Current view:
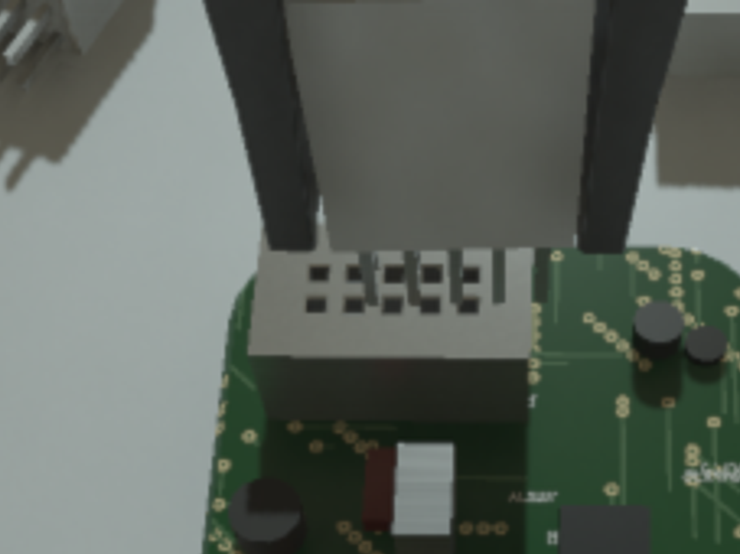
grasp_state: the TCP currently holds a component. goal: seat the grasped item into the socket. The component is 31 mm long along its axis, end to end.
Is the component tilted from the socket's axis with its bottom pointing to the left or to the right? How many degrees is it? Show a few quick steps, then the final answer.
Bottom at [456, 281]
20 mm back along its center line: [446, 88]
If it were straight, that would be at [444, 73]
The difference has a component of 0.1 px to the right
At about 14.67 px/mm, that's 0.1 / 14.67 = 0.0 mm
Its top leans asin(0.0 / 20) = 0° that way
=> 0 deg

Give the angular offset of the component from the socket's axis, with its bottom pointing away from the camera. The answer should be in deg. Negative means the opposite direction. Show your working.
Bottom at [456, 281]
20 mm back along its center line: [446, 88]
If it were straight, that would be at [444, 73]
The difference has a component of 14.6 px nearer to the camera
At about 11.13 px/mm, that's 14.6 / 11.13 = 1.3 mm
Its top leans asin(1.3 / 20) = 4° that way, so its bottom points further from the camera
=> 4

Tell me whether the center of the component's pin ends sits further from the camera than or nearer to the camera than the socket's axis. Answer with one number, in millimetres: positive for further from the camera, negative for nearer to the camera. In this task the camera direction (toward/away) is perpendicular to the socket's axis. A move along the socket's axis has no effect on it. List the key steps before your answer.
Bottom at [456, 281], socket at [392, 289]
Gap along the axis ≈ 8.8 mm
Pushed straight in, it lands at [460, 350]
Its miss has a component of 67.2 px nearer to the camera
Scale that way ≈ 9.0 px/mm
Offset = 67.2 / 9.0 = 7.5 mm
=> -7.5

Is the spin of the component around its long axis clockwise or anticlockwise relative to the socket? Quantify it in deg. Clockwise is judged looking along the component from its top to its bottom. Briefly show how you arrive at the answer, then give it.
Across its bottom, its midline runs from [366, 283] to [546, 279]
Matched to the socket, that would run from [366, 280] to [546, 282]
So it's rolled about 3° anticlockwise
=> Anticlockwise, 3 deg

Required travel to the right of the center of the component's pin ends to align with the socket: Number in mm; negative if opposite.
-5.6

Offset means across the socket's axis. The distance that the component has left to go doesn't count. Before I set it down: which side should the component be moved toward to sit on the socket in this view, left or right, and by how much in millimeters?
Left, 5.6 millimeters
